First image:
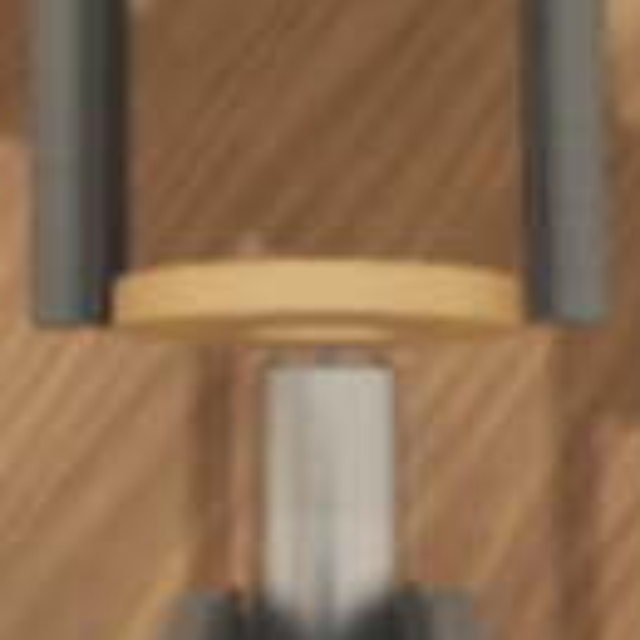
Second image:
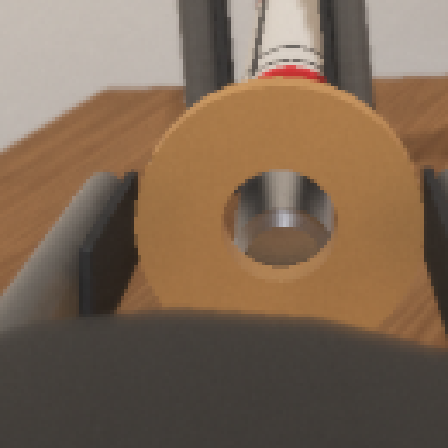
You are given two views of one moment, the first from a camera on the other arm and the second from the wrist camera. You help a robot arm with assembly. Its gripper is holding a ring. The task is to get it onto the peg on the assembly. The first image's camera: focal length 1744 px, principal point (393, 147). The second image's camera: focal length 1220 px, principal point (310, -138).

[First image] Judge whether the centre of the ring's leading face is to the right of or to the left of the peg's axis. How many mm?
0.6 mm left
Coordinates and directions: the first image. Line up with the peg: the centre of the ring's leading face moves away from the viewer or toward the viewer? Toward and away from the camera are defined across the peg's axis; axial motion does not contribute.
away
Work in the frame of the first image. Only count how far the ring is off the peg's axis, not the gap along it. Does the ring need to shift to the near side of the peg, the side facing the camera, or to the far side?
far
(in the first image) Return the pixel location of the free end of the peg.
(326, 354)
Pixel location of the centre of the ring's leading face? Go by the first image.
(320, 334)
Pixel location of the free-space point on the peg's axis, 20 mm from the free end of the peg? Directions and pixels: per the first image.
(327, 158)
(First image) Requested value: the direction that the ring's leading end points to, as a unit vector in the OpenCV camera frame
[0.00, 0.98, -0.19]
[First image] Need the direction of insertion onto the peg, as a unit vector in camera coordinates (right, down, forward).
[0.00, 0.98, -0.19]
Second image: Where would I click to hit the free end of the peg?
(283, 265)
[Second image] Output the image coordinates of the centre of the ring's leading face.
(280, 212)
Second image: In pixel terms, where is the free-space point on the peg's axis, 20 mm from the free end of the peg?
(280, 338)
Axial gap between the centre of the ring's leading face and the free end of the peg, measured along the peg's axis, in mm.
1.3 mm
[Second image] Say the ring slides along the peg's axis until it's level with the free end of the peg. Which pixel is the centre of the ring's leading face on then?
(280, 209)
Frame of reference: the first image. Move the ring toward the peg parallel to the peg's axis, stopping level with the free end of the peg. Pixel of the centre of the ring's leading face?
(320, 347)
